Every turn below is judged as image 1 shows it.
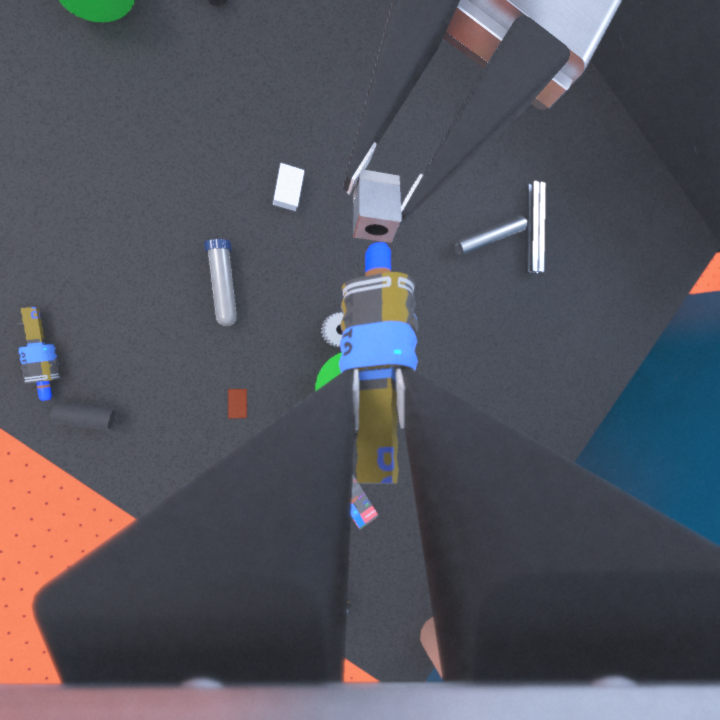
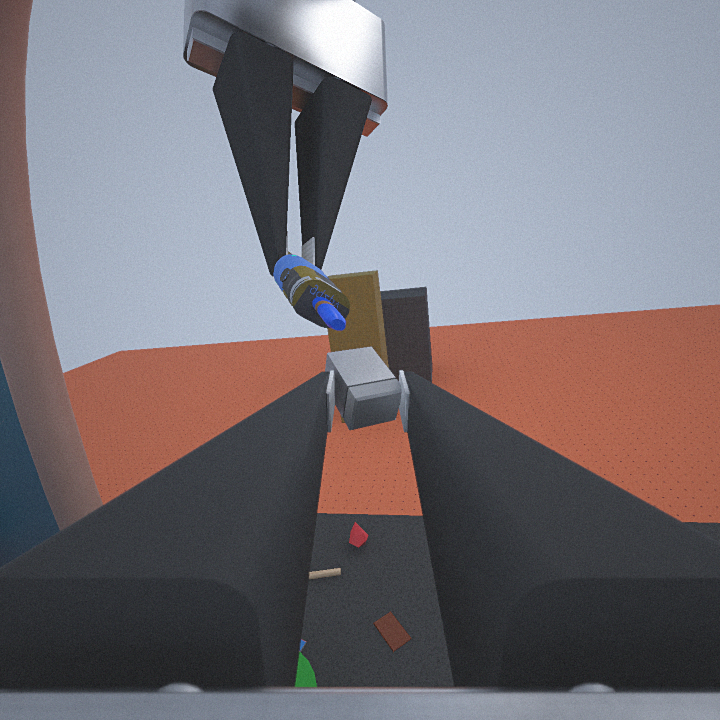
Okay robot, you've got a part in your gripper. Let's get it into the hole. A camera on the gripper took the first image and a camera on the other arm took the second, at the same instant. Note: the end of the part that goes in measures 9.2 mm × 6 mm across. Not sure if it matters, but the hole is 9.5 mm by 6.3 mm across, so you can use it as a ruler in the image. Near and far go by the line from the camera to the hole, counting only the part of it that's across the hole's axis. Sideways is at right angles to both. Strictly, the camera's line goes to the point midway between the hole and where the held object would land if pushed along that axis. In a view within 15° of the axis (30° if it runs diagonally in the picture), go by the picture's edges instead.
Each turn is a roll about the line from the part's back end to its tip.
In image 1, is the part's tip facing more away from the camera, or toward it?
Away

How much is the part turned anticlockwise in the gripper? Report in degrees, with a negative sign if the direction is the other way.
20
